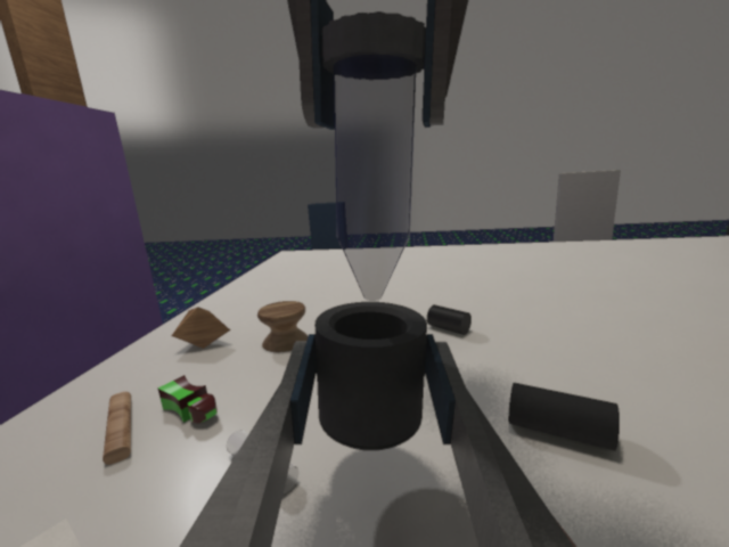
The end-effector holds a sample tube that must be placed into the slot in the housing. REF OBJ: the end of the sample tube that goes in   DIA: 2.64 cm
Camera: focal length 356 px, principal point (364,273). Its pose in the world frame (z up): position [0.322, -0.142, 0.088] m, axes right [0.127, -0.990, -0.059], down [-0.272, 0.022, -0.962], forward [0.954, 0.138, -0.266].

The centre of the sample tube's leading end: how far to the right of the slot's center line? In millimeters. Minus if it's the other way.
+0.6
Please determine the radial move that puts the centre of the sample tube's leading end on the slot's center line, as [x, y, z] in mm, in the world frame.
[0.8, 0.7, 0.0]
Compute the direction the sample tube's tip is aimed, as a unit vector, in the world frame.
[0.00, 0.06, -1.00]
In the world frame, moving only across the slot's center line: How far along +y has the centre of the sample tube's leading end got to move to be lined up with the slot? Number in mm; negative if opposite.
+0.7
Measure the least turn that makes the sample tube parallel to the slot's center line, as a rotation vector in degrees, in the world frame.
[0, 0, 0]
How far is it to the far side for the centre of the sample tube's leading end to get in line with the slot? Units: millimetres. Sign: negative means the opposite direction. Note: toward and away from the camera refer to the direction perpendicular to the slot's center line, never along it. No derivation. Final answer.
+0.9
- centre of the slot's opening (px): (370,320)
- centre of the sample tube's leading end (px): (372,297)
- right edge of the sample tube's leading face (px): (381,297)
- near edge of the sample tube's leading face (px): (372,300)
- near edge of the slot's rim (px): (370,337)
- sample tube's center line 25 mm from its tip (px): (373,232)
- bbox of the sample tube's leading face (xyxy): [363, 294, 381, 300]
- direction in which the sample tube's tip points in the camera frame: [0.00, 0.96, 0.27]
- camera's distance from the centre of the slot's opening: 14.0 cm
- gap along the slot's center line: 9.8 mm
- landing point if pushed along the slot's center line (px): (372,321)
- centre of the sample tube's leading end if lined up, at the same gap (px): (370,296)
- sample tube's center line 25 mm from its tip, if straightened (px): (373,232)
